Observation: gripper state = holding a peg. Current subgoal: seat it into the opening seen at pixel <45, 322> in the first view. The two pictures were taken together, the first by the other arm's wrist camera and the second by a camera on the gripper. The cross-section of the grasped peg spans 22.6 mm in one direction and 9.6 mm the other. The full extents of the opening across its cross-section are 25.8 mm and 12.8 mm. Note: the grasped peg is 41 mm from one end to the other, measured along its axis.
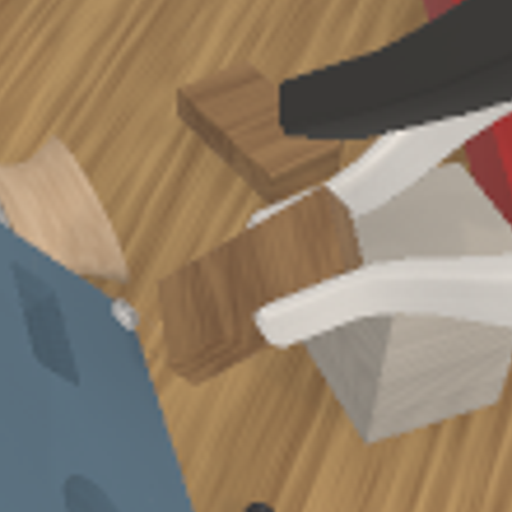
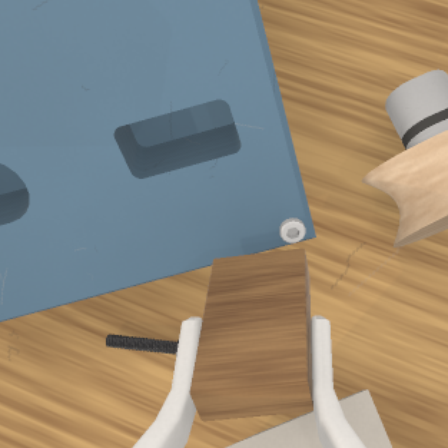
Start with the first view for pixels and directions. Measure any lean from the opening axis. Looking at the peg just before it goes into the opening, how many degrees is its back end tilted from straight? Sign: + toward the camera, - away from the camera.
+6°
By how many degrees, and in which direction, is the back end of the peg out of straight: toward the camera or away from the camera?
6°, toward the camera
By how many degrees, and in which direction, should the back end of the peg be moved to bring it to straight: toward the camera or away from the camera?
6°, away from the camera
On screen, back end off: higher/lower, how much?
Lower, 6°
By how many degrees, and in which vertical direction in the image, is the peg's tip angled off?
6° up
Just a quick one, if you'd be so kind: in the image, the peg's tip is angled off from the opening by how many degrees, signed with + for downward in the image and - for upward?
-6°
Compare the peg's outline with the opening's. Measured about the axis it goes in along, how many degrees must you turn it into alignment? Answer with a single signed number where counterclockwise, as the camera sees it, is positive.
+4 degrees
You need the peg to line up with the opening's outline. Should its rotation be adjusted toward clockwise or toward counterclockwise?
It should be adjusted toward counterclockwise.
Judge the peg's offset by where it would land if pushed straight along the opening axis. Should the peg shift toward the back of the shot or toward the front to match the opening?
Toward the front
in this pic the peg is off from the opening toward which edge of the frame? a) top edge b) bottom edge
b
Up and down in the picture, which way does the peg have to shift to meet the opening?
Up
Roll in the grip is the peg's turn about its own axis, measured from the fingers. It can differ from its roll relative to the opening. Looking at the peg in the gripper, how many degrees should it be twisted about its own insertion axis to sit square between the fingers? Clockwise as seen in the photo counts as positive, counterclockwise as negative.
8°
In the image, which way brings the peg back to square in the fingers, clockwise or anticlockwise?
clockwise
